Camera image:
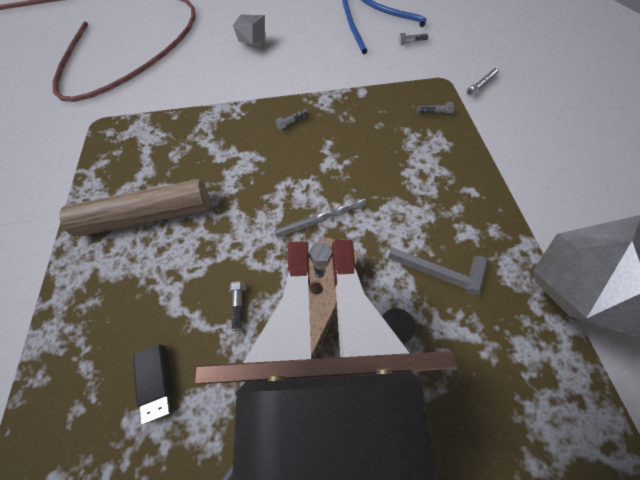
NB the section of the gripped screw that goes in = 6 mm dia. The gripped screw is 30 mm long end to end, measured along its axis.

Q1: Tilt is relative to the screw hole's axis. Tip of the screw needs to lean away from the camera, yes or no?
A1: No
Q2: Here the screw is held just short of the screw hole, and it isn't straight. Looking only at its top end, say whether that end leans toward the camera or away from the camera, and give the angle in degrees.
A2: Toward the camera, 5°
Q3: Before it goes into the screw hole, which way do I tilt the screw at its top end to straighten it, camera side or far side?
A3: Far side
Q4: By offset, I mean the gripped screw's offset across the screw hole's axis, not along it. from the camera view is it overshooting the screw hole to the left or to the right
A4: to the right
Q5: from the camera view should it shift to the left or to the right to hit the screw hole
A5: to the left
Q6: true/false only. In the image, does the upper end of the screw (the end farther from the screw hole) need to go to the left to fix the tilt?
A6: true
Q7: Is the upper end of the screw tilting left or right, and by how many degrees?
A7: Right, 3 degrees
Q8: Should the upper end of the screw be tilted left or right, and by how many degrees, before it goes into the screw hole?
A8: Left, 3 degrees
